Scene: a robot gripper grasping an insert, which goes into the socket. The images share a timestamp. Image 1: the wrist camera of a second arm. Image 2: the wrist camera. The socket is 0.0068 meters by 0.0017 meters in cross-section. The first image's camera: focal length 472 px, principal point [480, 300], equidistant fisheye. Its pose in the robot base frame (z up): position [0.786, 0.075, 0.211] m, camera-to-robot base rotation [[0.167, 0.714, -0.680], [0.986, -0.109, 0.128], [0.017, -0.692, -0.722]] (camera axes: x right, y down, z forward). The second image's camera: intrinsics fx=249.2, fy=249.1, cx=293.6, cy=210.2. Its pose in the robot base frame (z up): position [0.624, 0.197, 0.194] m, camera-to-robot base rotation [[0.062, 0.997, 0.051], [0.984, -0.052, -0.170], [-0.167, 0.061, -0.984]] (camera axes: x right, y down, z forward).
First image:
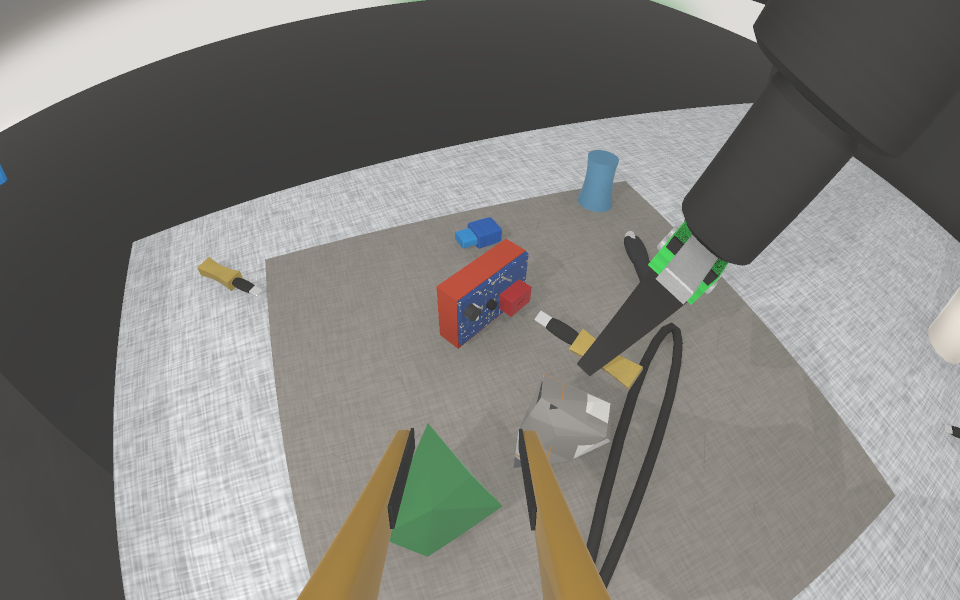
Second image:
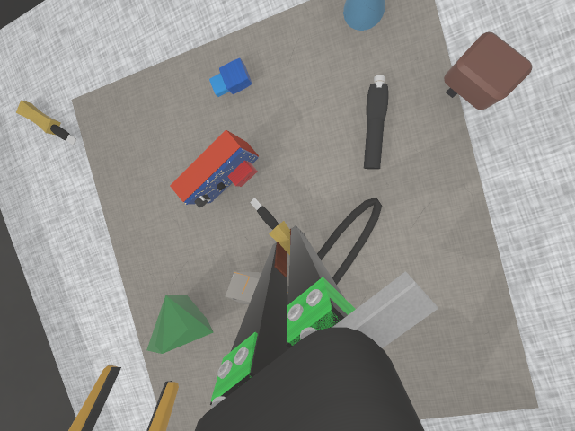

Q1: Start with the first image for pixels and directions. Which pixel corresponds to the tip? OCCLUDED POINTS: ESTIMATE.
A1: [537, 315]
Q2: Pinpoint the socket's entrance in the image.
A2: [521, 301]
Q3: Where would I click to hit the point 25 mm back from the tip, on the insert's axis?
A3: [575, 339]
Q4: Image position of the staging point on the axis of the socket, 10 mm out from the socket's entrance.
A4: [534, 310]
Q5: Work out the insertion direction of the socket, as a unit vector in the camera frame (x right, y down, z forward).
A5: [-0.73, -0.50, 0.46]
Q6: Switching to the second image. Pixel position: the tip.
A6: [252, 200]
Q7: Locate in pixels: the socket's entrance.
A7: [246, 178]
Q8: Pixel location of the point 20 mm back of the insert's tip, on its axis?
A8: [270, 220]
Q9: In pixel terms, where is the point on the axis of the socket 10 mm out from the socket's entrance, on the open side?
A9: [255, 188]
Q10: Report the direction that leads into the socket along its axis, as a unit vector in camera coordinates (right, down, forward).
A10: [-0.65, -0.76, 0.06]
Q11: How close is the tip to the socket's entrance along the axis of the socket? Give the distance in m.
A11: 0.016 m
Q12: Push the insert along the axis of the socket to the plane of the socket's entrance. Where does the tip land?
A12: [238, 183]
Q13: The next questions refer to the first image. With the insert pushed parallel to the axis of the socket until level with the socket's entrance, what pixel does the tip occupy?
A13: [515, 300]
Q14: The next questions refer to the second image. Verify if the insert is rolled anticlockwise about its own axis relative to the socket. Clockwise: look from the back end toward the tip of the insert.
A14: yes
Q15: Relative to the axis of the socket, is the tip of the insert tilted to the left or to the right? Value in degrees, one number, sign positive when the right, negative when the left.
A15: -0.9
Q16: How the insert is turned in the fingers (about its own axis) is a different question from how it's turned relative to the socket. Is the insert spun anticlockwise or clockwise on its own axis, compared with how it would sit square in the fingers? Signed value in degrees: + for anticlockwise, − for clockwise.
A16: 30.4
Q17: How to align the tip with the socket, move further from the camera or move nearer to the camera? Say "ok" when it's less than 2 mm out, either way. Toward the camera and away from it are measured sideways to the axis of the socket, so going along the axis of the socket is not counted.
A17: further
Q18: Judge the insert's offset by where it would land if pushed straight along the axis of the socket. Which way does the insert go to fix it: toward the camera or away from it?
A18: Away from the camera, 4 mm.
